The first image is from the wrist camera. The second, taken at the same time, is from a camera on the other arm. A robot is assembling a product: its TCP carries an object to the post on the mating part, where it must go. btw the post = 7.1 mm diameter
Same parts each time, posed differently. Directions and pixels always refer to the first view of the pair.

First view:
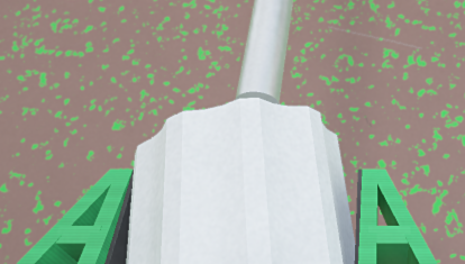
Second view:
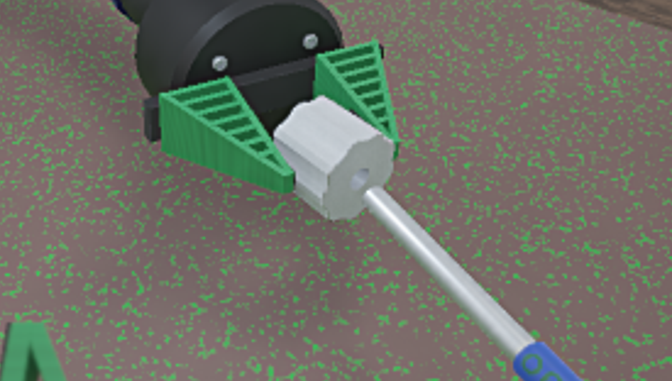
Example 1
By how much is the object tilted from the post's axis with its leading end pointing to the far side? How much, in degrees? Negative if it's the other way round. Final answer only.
4
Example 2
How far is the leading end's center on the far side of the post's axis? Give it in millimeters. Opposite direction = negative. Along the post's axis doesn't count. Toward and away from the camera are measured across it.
0.5
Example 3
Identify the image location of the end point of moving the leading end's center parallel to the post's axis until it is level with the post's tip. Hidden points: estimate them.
(248, 103)
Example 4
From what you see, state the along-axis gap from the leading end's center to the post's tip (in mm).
8.5

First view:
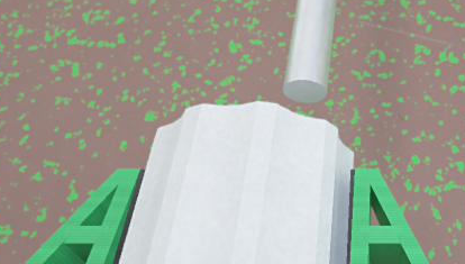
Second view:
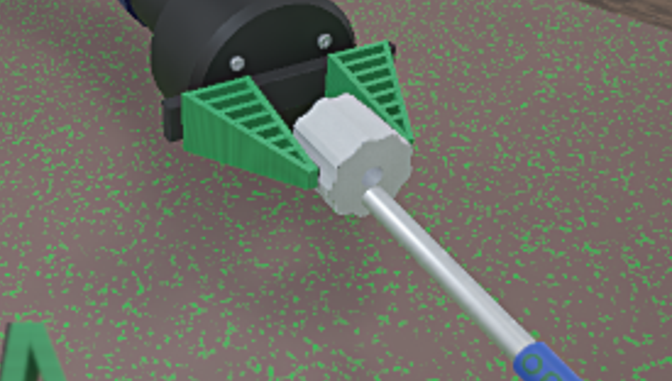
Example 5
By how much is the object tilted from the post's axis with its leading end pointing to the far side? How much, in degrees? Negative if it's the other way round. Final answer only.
1
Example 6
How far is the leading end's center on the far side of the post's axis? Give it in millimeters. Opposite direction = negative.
3.4
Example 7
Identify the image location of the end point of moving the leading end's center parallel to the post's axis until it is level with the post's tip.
(266, 97)
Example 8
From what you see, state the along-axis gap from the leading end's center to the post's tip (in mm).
9.5

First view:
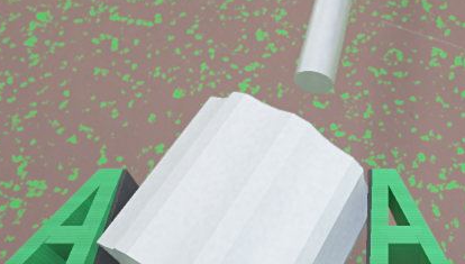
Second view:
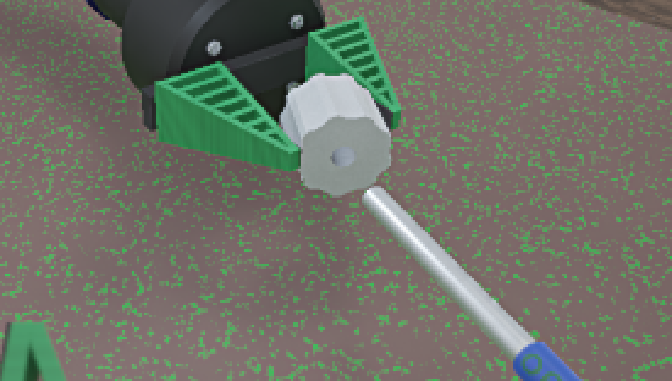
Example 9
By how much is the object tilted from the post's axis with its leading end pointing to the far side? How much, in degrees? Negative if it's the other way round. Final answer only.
-6
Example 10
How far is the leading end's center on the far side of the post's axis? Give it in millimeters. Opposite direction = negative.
-3.6
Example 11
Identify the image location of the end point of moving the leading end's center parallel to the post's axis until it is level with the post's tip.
(311, 70)
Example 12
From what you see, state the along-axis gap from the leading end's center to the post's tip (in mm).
15.4
